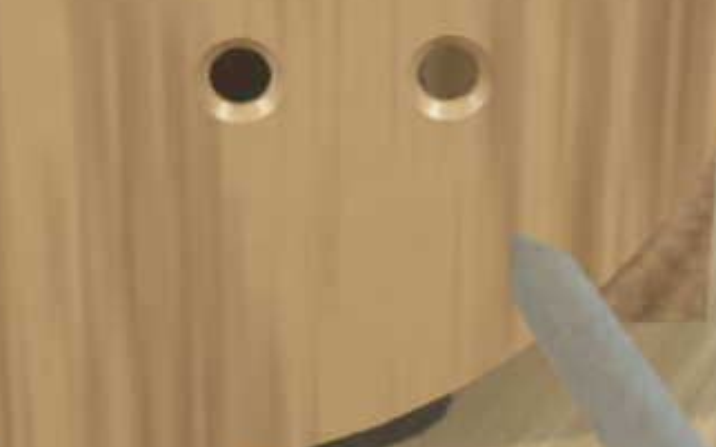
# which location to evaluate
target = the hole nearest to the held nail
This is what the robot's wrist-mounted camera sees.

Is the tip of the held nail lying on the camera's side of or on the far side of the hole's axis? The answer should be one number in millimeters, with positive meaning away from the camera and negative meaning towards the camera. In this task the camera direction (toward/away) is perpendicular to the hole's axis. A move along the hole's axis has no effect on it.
-0.3
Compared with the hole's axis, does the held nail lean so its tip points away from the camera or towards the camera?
Towards
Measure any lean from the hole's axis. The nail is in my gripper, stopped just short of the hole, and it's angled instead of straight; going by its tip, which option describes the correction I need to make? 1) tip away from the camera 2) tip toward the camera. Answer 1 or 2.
1
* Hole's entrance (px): [449, 78]
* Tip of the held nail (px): [512, 234]
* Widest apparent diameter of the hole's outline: 63 px
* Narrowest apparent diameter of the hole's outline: 59 px
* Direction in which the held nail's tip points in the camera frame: [-0.20, -0.33, 0.92]
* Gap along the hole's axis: 31.7 mm
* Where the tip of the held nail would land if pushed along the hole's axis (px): [460, 71]
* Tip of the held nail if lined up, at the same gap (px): [498, 242]
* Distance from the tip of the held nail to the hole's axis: 1.0 mm
